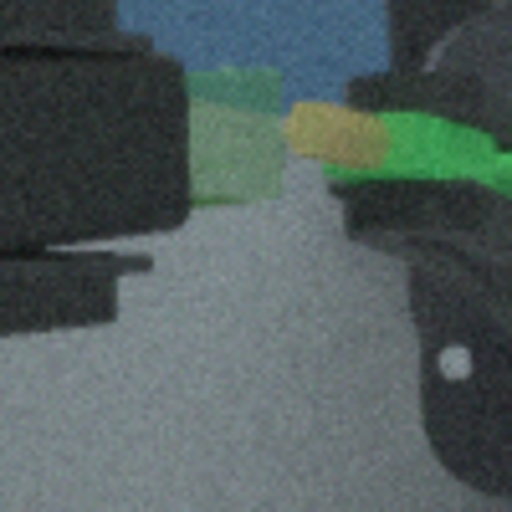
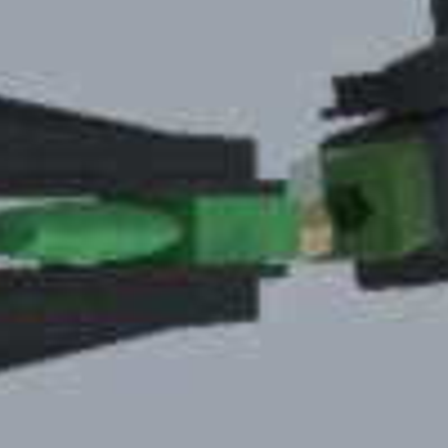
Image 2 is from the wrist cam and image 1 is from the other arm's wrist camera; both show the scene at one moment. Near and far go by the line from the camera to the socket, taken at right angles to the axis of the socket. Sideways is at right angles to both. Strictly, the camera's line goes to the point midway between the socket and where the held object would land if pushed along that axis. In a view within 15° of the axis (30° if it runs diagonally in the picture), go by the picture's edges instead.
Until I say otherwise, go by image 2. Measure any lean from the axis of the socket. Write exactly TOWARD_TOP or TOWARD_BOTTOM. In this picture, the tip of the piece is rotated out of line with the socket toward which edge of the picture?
TOWARD_BOTTOM

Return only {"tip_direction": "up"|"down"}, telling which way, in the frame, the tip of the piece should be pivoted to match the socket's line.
{"tip_direction": "up"}

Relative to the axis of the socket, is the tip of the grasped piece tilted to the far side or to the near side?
near side

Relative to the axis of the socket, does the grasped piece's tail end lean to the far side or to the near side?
far side

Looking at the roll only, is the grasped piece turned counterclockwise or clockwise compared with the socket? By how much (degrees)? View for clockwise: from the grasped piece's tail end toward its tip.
4° clockwise
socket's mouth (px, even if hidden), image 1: (230, 134)
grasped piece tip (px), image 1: (307, 128)
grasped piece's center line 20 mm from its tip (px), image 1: (408, 154)
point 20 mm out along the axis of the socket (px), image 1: (364, 124)
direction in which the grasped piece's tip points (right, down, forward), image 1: [-0.48, -0.11, -0.87]
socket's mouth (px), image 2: (345, 210)
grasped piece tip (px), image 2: (310, 228)
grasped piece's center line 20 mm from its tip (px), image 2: (206, 230)
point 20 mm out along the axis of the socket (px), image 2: (277, 244)
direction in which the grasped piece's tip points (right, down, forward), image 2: [0.39, 0.02, 0.92]
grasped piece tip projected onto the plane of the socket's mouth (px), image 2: (345, 210)
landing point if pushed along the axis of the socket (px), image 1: (229, 133)

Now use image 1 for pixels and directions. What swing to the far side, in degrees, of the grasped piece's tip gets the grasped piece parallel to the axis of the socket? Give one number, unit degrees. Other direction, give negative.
7

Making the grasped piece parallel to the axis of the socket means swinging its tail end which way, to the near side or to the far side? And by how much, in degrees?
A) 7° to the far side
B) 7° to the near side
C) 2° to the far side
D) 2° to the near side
B
